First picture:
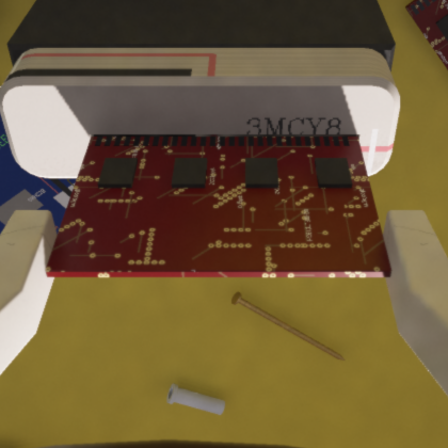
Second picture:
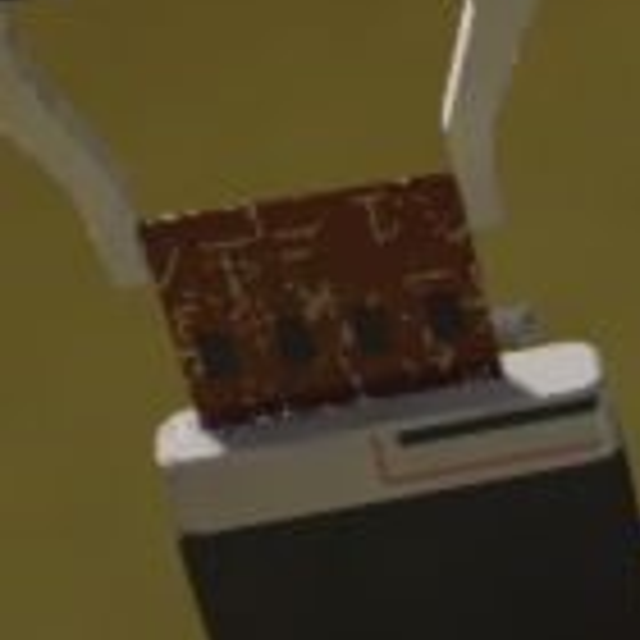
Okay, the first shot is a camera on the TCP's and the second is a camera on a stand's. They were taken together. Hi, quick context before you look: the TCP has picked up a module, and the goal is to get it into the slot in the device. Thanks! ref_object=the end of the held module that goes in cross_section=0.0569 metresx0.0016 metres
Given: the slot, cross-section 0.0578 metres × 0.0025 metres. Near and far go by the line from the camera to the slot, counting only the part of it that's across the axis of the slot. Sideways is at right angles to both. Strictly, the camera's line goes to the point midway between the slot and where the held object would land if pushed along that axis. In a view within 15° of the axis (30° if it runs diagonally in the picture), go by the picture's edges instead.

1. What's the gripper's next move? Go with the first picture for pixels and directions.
It's lined up and straight, so push it straight in.
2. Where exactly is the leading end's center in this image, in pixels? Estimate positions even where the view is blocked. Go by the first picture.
(224, 139)
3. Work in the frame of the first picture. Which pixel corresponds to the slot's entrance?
(224, 139)
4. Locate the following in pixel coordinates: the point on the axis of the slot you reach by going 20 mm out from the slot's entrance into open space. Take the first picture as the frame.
(221, 195)
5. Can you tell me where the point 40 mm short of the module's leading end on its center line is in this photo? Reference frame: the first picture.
(218, 266)
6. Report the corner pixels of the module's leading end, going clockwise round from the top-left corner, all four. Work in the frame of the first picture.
(95, 135), (354, 135), (353, 142), (96, 142)
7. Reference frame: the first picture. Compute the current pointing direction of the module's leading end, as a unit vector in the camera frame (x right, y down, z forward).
[0.00, -0.67, 0.74]
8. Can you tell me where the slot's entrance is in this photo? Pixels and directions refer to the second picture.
(355, 401)
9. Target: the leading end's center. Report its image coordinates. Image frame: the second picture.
(354, 400)
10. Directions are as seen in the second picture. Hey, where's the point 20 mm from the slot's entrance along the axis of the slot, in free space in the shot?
(328, 306)
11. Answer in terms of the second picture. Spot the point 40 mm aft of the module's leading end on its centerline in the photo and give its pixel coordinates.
(300, 206)
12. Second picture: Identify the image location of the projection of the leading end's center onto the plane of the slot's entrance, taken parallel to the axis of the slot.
(355, 401)
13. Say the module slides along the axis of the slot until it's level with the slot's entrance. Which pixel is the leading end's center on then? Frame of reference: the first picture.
(224, 138)
